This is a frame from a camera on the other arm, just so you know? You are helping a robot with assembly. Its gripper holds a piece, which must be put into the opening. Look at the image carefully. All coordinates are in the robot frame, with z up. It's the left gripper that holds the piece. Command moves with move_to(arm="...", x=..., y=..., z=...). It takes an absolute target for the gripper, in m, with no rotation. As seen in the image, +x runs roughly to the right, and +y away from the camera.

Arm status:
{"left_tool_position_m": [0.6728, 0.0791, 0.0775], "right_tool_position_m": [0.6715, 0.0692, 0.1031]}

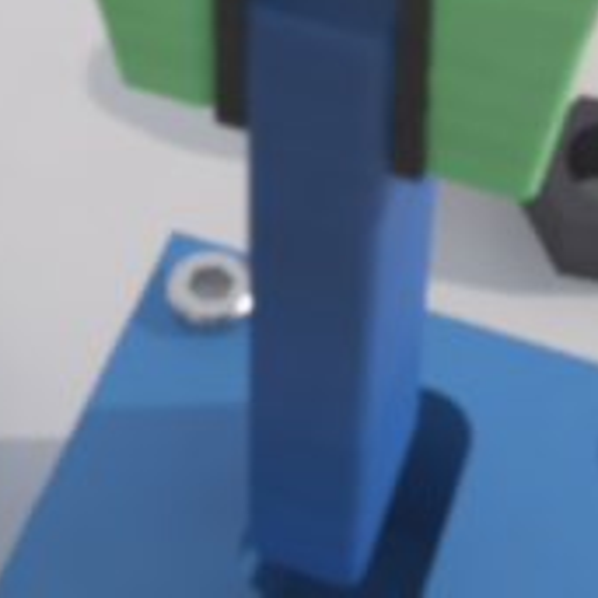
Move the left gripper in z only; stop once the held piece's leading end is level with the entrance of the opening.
move_to(arm="left", x=0.6728, y=0.0791, z=0.0752)
